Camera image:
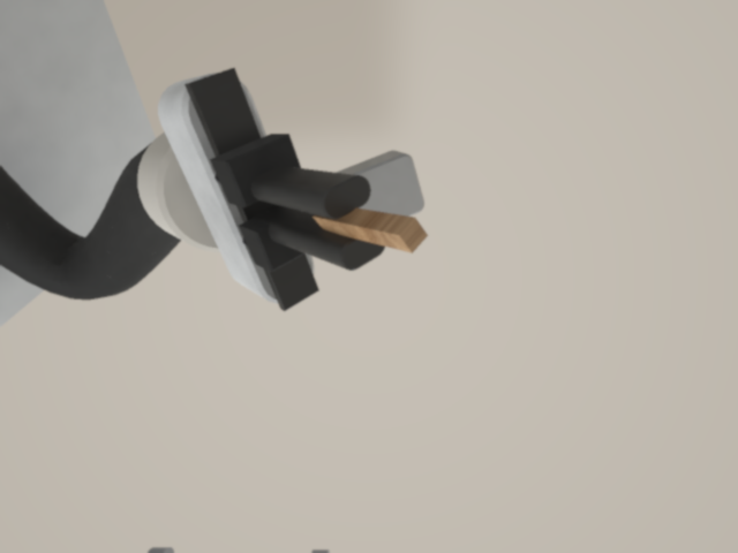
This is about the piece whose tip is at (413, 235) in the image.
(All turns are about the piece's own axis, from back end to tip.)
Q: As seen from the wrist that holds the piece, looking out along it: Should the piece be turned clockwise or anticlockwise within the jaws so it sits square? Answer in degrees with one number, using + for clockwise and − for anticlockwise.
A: -19
